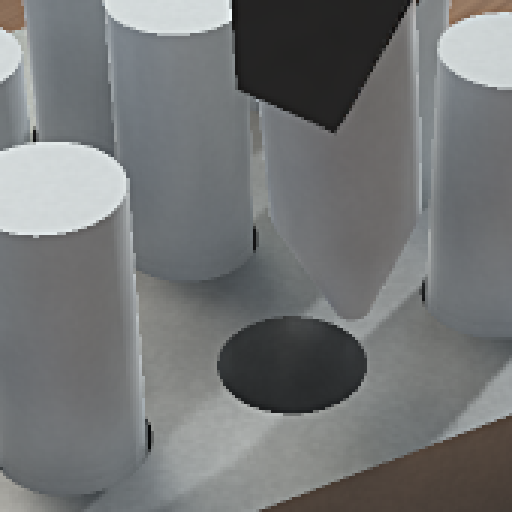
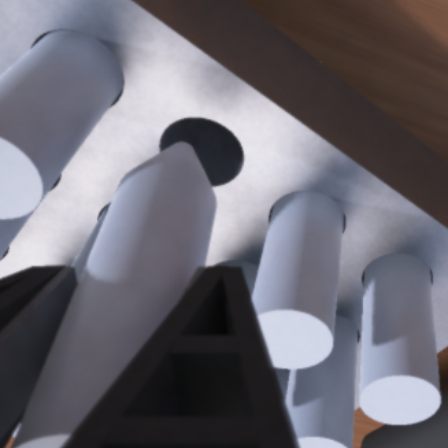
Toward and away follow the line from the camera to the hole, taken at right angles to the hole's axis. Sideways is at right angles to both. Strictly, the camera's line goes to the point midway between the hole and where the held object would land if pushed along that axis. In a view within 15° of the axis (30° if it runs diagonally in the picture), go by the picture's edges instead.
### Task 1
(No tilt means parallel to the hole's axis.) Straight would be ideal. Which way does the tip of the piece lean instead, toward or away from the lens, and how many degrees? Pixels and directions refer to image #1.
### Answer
Away from the lens, 3°
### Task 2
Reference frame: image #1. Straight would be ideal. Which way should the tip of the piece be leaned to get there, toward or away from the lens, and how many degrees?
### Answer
Toward the lens, 3°
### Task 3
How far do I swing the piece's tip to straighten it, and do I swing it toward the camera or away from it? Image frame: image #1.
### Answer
3°, toward the camera
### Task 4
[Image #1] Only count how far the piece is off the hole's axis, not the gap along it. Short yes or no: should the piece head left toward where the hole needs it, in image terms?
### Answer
Yes
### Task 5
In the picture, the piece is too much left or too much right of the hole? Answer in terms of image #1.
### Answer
Too much right
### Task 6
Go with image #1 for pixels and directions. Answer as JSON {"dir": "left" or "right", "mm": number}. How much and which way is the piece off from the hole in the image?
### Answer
{"dir": "right", "mm": 5}
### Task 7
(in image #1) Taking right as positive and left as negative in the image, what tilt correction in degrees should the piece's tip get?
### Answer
-4°
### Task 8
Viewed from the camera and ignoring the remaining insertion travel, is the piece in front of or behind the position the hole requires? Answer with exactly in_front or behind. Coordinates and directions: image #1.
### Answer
in_front
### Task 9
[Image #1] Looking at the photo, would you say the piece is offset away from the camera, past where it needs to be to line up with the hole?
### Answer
No
